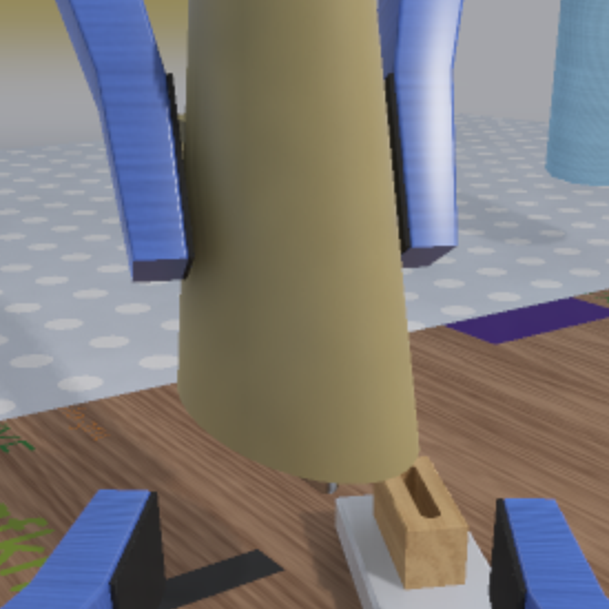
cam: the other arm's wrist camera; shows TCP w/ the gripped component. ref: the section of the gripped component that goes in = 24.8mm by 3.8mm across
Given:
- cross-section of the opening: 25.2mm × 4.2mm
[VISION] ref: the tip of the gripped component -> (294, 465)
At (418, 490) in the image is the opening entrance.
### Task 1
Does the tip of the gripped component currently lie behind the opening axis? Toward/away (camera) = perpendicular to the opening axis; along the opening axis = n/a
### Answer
No
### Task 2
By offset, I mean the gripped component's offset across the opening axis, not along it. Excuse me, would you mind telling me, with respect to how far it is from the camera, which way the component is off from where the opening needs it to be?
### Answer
Too near the camera
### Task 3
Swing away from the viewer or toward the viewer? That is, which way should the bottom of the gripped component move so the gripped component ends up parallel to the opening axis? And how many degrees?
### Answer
Toward, 8 degrees
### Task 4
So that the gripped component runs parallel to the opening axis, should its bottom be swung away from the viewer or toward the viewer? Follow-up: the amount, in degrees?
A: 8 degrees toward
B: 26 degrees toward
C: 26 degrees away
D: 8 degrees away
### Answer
A
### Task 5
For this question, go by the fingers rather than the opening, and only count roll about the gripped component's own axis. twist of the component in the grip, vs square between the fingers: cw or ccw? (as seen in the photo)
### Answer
ccw
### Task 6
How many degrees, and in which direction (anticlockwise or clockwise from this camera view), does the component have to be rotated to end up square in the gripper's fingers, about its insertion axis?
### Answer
24°, clockwise
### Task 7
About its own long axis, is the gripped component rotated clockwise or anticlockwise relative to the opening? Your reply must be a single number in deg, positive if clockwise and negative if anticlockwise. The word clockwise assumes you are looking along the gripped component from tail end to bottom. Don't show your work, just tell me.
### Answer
-29
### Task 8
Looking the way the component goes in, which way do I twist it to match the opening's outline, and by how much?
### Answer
Clockwise, 29°
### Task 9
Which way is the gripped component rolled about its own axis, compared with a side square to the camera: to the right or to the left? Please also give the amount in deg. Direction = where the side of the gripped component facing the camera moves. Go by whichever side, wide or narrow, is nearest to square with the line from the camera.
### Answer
Right, 35 degrees
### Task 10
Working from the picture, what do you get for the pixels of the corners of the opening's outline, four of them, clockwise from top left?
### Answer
(395, 466), (414, 464), (442, 516), (421, 518)
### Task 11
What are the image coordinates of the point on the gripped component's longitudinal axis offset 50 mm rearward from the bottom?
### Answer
(286, 198)
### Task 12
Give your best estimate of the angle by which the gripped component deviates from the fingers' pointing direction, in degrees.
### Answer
33 degrees
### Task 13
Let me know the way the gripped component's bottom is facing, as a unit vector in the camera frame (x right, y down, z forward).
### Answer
[-0.03, 0.79, 0.61]
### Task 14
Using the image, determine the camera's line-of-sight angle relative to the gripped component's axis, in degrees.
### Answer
58 degrees
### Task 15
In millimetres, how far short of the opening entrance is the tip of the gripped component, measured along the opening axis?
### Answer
10.3 mm
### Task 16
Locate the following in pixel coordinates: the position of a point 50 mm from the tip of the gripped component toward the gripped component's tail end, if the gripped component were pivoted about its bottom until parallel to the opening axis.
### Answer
(285, 188)
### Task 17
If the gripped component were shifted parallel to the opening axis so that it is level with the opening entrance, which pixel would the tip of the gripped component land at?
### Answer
(296, 513)
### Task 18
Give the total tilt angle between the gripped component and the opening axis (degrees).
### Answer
8 degrees
